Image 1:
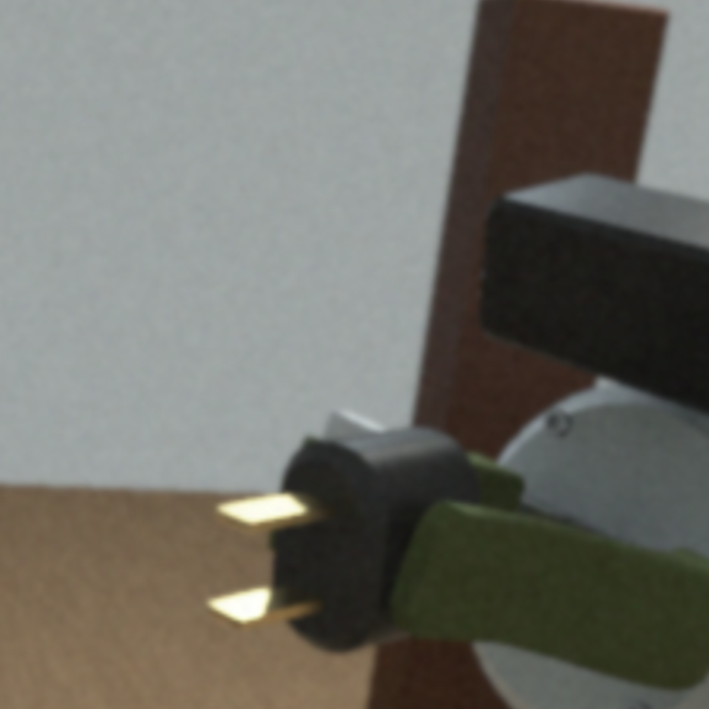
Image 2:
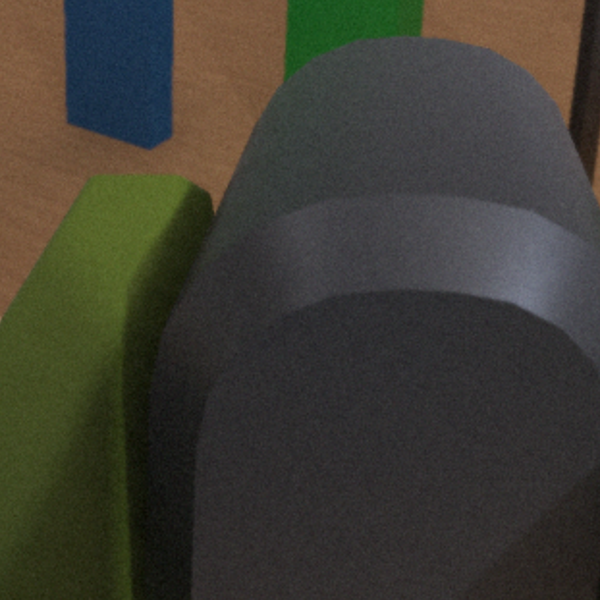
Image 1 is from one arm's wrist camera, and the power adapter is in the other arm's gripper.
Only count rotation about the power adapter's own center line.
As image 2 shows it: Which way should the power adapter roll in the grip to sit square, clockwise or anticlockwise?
Anticlockwise
